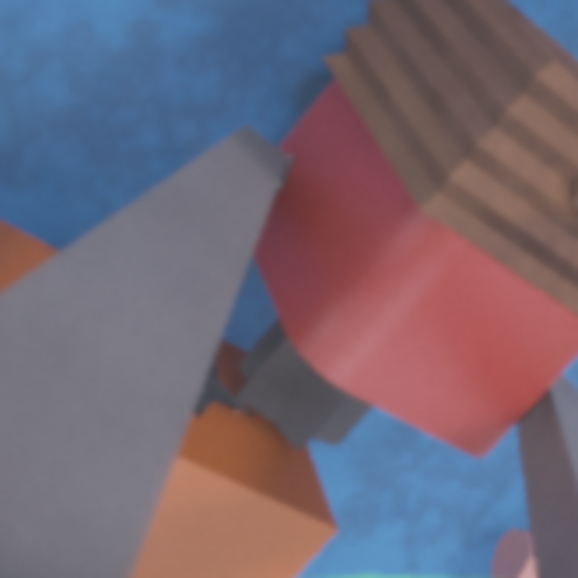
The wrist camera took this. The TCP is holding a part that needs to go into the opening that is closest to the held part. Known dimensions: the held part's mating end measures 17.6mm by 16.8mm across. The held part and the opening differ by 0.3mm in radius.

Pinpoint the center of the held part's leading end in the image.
[281, 411]
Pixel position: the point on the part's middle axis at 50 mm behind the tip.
[524, 133]
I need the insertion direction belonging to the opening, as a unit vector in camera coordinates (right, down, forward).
[-0.66, 0.72, 0.19]
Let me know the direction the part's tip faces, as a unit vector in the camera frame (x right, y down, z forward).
[-0.66, 0.72, 0.19]
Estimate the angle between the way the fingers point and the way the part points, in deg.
90.0°
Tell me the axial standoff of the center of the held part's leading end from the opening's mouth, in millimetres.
1.8 mm
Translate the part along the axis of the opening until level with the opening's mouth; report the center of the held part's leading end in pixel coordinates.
[273, 420]
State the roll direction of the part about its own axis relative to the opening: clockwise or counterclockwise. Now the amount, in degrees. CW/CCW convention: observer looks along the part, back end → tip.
Counterclockwise, 2.3°
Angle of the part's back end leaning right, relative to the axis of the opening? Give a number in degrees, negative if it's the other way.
0.0
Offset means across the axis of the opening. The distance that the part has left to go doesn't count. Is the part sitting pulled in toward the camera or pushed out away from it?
Pushed out away from the camera, 5.5 mm.
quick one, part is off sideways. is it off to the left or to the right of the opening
to the right
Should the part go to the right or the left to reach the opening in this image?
The left
